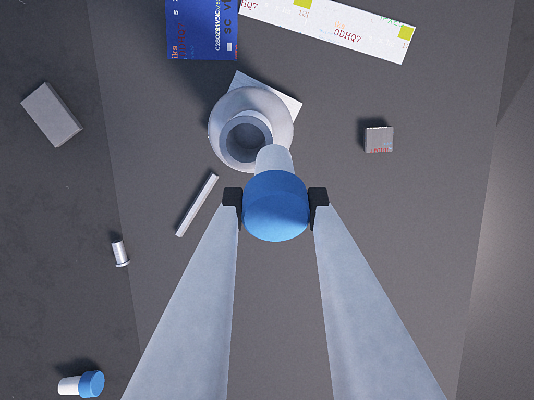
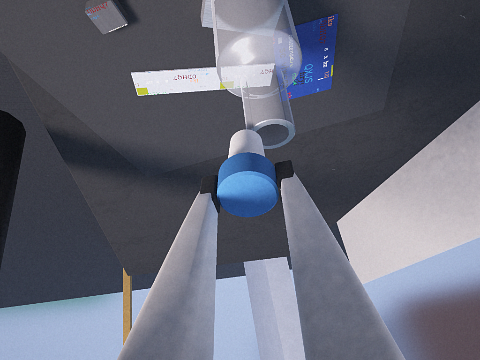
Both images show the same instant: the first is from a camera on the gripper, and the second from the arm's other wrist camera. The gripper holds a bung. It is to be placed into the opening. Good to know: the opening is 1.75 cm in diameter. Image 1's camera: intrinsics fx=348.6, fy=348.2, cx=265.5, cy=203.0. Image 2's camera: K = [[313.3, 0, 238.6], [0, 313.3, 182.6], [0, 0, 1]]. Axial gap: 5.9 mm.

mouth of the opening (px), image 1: (245, 143)
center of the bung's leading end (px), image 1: (273, 159)
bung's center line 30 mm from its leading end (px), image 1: (275, 204)
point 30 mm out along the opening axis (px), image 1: (241, 155)
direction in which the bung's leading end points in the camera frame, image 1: [0.00, -0.64, 0.77]
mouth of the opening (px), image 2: (271, 135)
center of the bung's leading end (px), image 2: (246, 143)
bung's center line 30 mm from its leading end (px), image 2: (247, 183)
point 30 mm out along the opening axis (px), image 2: (280, 188)
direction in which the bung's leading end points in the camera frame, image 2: [0.00, -0.64, 0.77]
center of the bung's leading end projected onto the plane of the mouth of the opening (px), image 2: (244, 133)
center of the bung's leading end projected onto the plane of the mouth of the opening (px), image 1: (273, 157)
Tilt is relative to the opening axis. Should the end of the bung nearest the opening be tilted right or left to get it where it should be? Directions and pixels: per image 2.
left
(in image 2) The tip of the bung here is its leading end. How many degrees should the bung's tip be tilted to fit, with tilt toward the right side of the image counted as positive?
-2°
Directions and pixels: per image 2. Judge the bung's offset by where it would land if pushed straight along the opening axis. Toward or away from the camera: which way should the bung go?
Away from the camera
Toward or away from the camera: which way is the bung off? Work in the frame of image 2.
Toward the camera
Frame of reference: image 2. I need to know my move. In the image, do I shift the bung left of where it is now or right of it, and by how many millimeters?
Right of it, 12.7 mm
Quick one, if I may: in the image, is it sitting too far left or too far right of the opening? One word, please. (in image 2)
left
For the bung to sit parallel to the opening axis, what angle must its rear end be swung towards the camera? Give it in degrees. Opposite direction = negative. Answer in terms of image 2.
-22
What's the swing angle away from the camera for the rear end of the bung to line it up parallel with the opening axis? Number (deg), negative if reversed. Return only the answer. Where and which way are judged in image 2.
22
